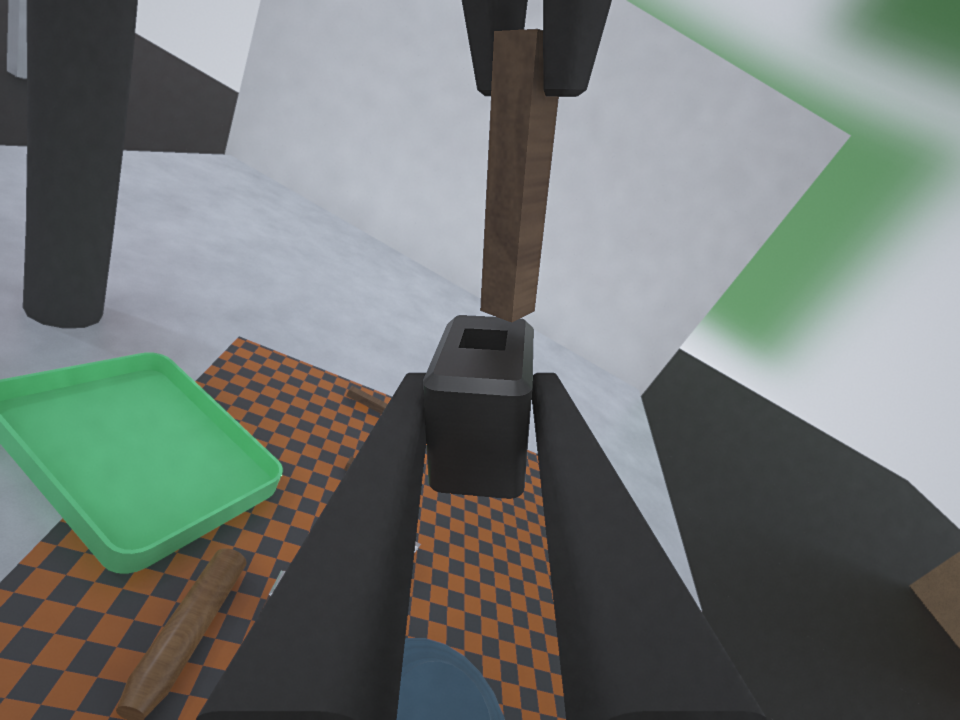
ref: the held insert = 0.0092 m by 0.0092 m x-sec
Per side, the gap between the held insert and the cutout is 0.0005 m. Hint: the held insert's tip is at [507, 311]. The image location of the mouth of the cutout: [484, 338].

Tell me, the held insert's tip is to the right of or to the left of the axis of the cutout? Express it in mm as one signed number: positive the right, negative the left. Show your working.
Tip at [507, 311], cutout at [484, 338]
Gap along the axis ≈ 4.1 mm
Pushed straight in, it lands at [506, 327]
Its miss has a component of 22.5 px to the right
Scale that way ≈ 4.3 px/mm
Offset = 22.5 / 4.3 = 5.2 mm
Answer: 5.2

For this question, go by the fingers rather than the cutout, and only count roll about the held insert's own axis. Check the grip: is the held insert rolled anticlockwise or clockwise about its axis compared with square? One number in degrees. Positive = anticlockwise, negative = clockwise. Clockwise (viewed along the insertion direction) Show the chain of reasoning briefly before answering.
Across its tip, its midline runs from [492, 305] to [523, 316]
Square in the fingers, that would run from [492, 305] to [523, 316]
So it's rolled about 0°
Answer: 0

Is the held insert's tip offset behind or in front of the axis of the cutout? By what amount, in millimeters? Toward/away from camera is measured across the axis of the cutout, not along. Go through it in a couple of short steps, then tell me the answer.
Tip at [507, 311], cutout at [484, 338]
Gap along the axis ≈ 4.1 mm
Pushed straight in, it lands at [506, 327]
Its miss has a component of 12.3 px away from the viewer
Scale that way ≈ 1.84 px/mm
Offset = 12.3 / 1.84 = 6.7 mm
Answer: Behind, 6.7 mm

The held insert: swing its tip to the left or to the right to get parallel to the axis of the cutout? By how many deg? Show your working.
Tip at [507, 311]
50 mm back along its center line: [528, 56]
If it were straight, that would be at [518, 56]
The difference has a component of 9.9 px to the right
At about 5.5 px/mm, that's 9.9 / 5.5 = 1.8 mm
Its back end leans asin(1.8 / 50) = 2° that way, so its tip points to the left
Answer: Right, 2 deg

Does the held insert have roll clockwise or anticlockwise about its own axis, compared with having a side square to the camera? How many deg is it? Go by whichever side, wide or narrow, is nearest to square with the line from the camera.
Clockwise, 35 deg

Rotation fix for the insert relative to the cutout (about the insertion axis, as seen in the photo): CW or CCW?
CCW

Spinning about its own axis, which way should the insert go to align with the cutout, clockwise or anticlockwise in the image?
It should go anticlockwise.

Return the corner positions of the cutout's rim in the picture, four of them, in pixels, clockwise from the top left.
[464, 328], [507, 330], [505, 350], [458, 347]

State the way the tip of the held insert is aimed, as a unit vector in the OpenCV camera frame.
[-0.05, 0.87, 0.48]

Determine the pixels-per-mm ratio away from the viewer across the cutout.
1.9

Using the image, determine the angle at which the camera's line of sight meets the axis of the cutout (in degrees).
64 deg

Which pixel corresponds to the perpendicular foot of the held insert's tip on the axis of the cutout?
[484, 322]

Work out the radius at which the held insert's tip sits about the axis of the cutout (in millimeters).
8.5 mm
